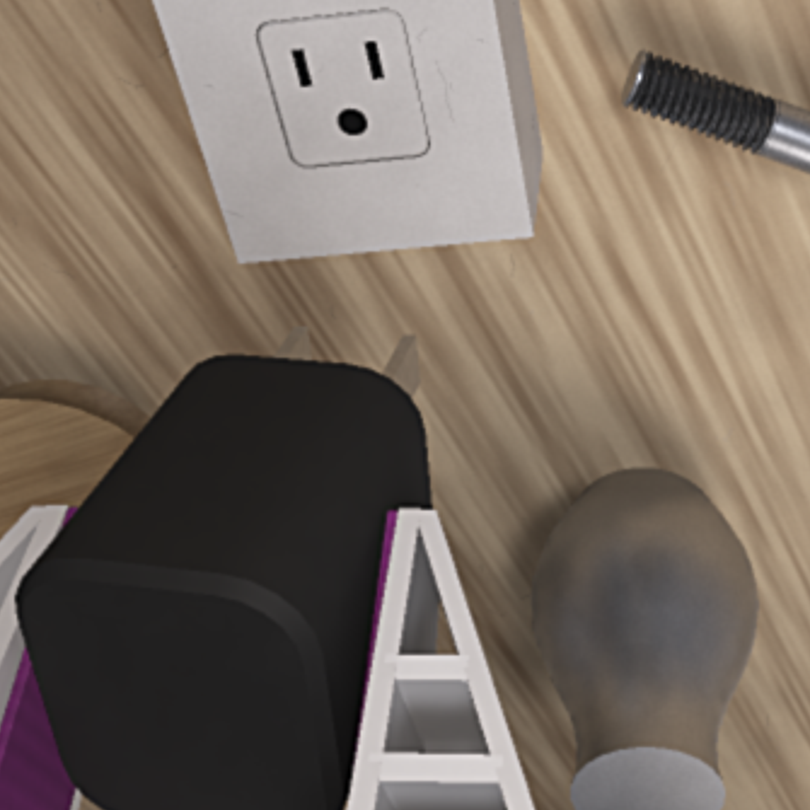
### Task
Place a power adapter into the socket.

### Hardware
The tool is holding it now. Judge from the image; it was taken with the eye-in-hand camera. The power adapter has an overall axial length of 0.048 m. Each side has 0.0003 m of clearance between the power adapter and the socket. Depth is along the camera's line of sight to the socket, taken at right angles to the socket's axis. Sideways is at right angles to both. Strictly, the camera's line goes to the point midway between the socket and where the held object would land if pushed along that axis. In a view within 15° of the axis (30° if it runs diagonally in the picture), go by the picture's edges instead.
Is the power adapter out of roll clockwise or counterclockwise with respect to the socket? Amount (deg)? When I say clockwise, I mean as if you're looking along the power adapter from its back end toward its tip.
6 degrees clockwise
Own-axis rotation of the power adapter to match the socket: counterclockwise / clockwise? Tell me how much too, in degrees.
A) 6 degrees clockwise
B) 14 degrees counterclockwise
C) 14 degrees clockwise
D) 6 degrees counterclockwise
D
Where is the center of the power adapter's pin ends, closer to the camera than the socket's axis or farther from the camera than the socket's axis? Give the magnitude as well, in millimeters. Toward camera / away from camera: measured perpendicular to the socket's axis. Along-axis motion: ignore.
7.6 mm closer
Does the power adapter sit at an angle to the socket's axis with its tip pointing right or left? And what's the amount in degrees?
9 degrees right
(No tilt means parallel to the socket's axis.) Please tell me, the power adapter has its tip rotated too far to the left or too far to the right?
Too far to the right.
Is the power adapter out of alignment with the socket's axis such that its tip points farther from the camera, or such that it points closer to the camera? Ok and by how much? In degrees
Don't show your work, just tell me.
1 degree farther
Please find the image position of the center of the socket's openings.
(344,91)
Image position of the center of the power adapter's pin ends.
(363,390)
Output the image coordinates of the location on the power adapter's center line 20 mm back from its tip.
(300,500)
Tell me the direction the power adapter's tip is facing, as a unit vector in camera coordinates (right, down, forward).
[0.17, -0.47, 0.87]
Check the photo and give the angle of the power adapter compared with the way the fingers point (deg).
25
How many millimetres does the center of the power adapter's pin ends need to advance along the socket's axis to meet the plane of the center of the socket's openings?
82.0 mm
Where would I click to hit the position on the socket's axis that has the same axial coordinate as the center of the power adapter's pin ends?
(209,391)
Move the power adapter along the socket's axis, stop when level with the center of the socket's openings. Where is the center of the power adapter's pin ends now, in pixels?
(448,89)
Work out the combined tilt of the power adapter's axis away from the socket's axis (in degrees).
9
